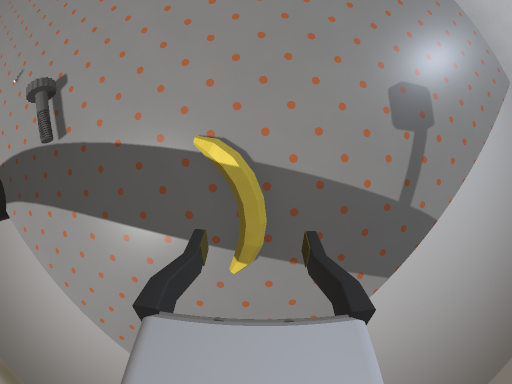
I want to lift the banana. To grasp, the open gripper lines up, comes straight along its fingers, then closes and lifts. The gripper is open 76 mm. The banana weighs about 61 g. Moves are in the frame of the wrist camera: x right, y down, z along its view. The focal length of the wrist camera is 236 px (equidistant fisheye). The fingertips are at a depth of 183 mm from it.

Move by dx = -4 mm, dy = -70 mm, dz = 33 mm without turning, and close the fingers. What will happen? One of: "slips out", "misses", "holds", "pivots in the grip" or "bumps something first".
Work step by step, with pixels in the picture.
Open fingertips: (210, 157) and (291, 158)
Their height above the table: 29 mm
Way in: clear.
Between the pads: nothing. They close 2 mm short of it.
Answer: misses

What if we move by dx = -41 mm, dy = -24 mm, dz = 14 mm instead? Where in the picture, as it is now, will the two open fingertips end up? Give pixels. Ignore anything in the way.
(165, 207) and (251, 210)

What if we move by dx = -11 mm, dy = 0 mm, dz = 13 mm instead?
(198, 236) and (287, 238)
